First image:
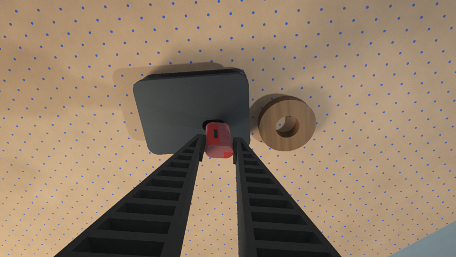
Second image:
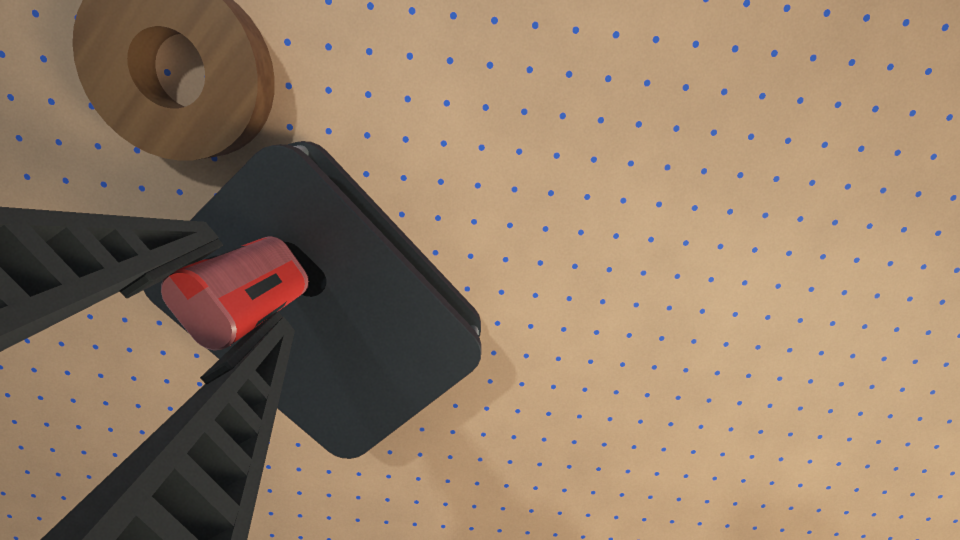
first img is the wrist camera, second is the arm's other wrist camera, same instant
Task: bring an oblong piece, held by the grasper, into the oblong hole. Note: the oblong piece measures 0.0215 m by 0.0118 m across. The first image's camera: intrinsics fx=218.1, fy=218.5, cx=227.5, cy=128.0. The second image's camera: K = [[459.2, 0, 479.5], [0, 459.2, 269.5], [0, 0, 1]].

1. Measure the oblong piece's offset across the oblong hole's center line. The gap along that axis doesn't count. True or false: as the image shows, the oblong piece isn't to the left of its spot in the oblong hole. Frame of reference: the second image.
False
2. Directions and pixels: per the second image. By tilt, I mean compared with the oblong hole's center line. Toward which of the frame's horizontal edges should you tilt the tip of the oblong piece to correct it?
Toward the top edge
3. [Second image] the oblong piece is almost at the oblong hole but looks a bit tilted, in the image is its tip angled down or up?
its tip is angled down.
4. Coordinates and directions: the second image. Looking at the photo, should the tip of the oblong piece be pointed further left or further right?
It should be pointed further left.
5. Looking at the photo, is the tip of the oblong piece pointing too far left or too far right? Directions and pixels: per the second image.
It's pointing too far right.
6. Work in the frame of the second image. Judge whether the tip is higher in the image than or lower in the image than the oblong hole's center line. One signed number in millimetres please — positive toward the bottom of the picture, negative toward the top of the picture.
-3.0
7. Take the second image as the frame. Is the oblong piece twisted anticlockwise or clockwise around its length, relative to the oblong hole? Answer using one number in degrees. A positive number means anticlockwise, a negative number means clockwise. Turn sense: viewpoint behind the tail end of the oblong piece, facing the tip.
-9
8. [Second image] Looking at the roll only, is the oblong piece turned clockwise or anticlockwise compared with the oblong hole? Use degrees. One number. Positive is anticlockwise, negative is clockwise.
-9
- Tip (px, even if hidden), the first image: [217, 128]
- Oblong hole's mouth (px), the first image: [213, 125]
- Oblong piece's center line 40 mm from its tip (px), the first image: [219, 150]
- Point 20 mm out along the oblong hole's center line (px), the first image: [212, 135]
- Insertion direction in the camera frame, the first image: [0.00, -0.42, 0.91]
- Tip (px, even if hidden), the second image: [282, 266]
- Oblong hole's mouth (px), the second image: [297, 269]
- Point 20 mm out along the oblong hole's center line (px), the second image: [272, 291]
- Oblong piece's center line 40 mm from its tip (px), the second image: [204, 307]
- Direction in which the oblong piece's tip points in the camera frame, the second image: [0.05, -0.25, 0.97]
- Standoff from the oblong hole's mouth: 5.9 mm
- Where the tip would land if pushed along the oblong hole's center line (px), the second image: [289, 261]
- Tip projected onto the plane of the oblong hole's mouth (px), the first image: [217, 125]
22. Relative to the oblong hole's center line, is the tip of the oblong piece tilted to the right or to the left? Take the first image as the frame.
Left
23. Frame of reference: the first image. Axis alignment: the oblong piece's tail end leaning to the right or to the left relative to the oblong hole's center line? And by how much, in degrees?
Right, 5°
